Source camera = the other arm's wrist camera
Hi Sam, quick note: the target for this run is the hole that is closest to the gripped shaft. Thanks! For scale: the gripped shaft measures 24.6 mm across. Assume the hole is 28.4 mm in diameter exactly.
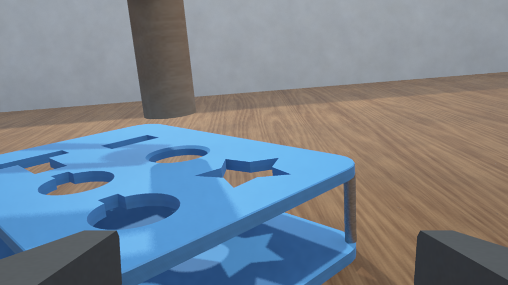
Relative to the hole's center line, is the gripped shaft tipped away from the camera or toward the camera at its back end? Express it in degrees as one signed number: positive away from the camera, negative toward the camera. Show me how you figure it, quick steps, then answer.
If it were straight, the gripped shaft would be seen about 81° from end-on
It's seen about 81° from end-on
Its back end leans 81 - 81 = 0°
Answer: 0
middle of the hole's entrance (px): (178, 153)
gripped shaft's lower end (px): (170, 114)
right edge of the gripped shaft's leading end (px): (196, 111)
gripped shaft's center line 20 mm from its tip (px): (164, 72)
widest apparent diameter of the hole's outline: 59 px
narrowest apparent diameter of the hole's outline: 14 px
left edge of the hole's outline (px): (148, 157)
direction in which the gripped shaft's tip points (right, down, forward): [0.08, 0.97, 0.24]
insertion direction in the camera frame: [0.07, 0.97, 0.24]
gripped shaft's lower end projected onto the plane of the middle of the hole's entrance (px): (175, 153)
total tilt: 0°
